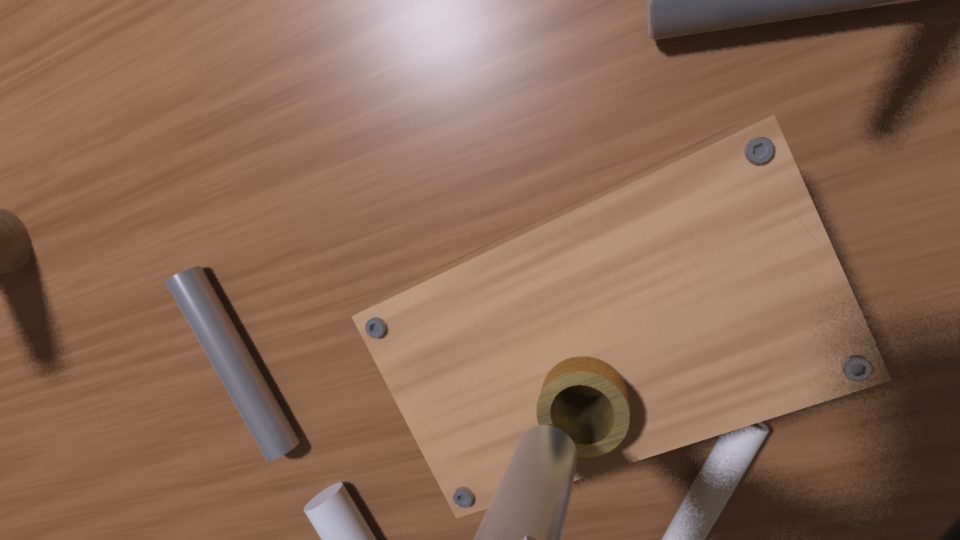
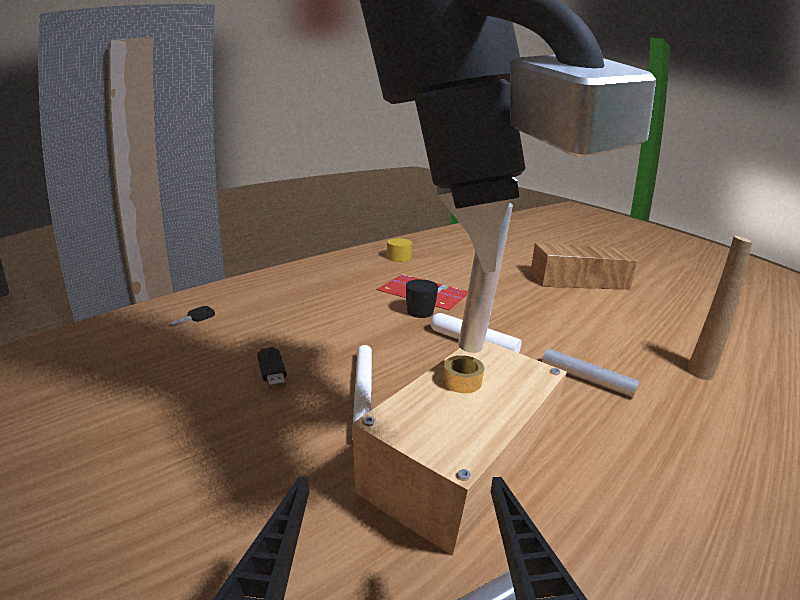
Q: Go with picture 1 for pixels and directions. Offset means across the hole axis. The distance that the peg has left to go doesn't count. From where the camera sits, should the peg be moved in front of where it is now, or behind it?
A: in front

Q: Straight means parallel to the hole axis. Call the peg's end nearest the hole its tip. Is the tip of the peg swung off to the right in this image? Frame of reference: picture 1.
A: Yes.

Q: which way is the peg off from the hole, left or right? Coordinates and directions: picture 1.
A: left

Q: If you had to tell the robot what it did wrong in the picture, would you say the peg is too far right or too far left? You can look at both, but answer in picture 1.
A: I'd say it's too far left.

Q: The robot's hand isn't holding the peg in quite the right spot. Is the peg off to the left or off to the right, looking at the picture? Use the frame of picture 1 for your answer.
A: It's off to the left.

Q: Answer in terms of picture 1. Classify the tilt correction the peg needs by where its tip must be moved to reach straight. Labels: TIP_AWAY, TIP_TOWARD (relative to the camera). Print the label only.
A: TIP_TOWARD
